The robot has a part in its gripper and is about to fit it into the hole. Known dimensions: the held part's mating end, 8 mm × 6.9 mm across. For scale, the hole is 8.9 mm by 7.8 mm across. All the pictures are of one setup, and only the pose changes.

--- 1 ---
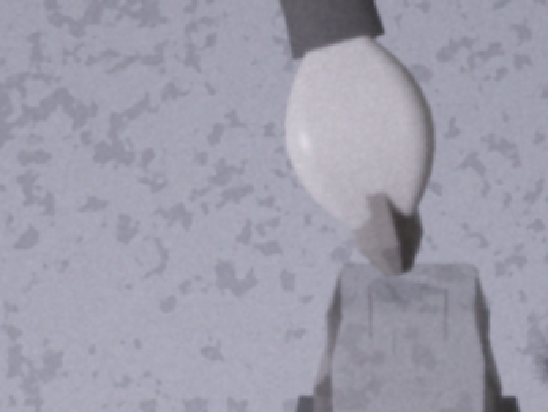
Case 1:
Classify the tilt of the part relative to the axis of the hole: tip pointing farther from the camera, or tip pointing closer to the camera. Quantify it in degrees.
5° closer
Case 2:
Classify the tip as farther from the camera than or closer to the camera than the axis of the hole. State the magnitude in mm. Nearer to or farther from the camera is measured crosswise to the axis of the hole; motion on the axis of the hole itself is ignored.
2.0 mm farther
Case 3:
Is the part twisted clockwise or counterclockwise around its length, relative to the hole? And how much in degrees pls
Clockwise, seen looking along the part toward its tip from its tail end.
0°
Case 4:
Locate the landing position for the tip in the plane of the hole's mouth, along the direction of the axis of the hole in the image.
(399, 279)

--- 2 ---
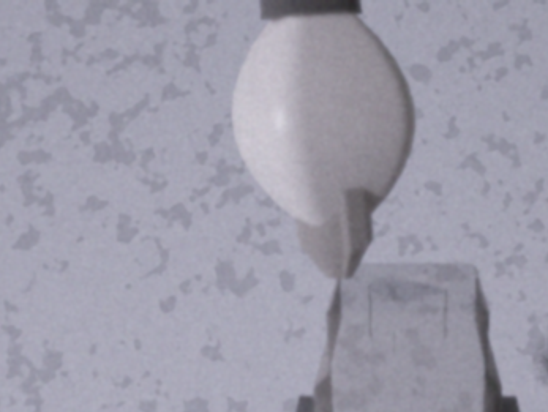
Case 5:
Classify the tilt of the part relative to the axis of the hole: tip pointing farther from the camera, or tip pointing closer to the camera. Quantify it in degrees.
0°
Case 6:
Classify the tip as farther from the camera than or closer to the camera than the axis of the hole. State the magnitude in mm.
4.1 mm closer
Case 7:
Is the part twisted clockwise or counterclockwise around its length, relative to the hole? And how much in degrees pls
31° counterclockwise
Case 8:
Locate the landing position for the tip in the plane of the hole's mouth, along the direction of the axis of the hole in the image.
(340, 298)

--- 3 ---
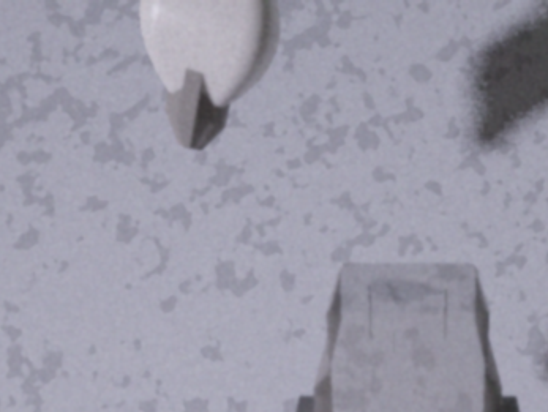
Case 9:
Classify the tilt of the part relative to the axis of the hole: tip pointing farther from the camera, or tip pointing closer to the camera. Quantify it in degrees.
1° closer
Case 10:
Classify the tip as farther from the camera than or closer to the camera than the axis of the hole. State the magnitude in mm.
22.1 mm farther
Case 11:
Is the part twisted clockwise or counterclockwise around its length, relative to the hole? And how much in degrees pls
0°
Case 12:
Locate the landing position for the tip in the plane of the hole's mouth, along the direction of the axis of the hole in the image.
(200, 239)

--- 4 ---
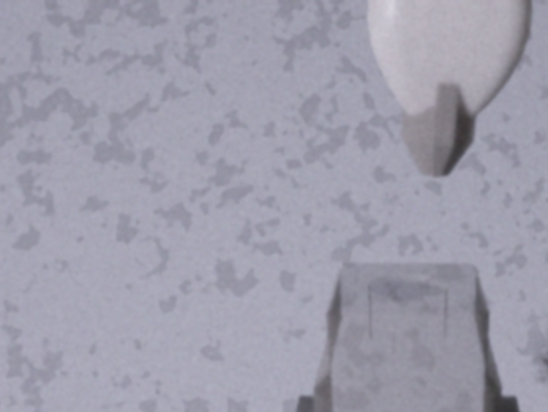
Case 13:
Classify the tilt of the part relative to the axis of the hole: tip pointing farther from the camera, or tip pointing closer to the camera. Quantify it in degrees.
1° farther
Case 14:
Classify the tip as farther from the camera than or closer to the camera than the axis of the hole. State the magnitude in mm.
1.3 mm farther
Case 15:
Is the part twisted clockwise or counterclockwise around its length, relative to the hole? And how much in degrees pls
4° counterclockwise
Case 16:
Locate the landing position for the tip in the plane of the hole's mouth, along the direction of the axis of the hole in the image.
(432, 281)

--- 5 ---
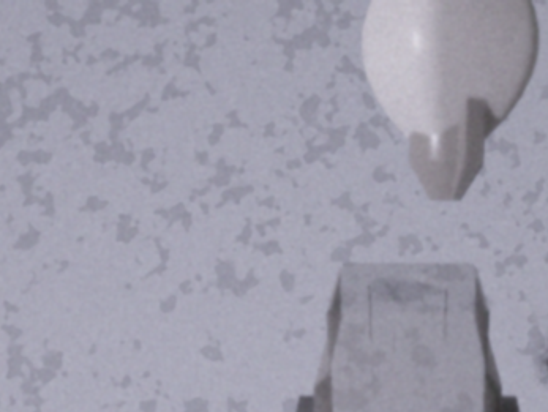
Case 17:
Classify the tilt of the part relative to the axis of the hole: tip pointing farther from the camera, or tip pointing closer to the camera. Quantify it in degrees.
13° closer
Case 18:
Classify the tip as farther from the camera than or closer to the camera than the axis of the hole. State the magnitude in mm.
1.7 mm closer
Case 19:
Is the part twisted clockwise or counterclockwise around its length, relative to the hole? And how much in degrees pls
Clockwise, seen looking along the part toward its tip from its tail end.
29° counterclockwise
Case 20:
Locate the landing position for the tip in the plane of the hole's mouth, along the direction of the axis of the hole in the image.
(443, 290)

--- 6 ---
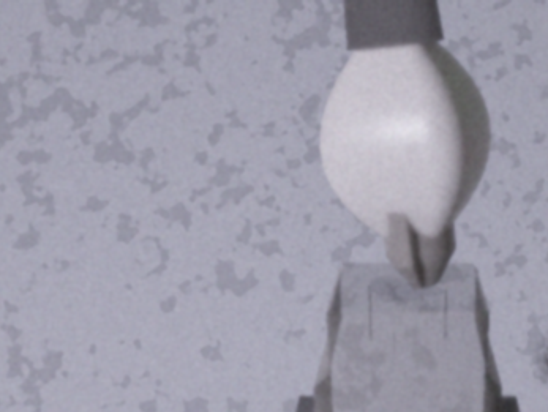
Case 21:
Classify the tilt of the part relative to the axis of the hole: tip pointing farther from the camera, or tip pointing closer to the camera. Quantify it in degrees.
4° farther
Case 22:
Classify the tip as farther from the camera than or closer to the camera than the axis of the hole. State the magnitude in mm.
0.4 mm closer
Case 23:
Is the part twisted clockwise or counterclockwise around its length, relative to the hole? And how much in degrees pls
22° clockwise
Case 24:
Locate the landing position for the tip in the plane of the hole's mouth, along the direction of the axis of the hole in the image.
(425, 286)

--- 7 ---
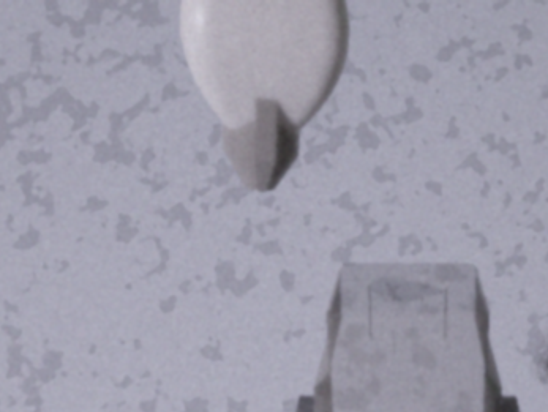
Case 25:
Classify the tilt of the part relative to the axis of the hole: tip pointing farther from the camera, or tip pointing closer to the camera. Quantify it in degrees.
3° farther
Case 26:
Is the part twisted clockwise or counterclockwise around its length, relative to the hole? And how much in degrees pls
13° counterclockwise
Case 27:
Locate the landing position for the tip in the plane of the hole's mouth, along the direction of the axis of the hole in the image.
(267, 287)

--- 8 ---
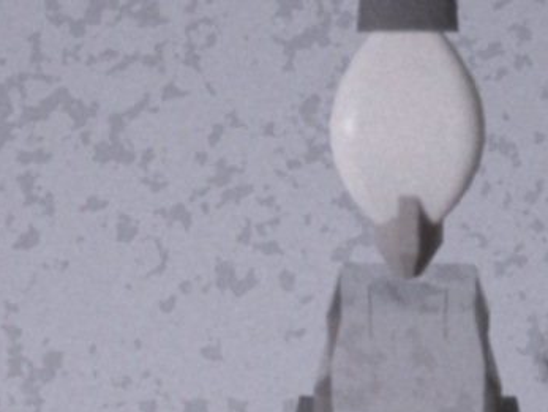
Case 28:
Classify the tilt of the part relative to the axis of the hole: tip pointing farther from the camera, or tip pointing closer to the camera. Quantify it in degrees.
0°
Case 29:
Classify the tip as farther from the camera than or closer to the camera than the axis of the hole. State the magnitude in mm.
0.0 mm
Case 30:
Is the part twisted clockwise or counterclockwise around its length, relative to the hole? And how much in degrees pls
0°
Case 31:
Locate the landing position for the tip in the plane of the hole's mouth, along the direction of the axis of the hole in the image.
(407, 284)
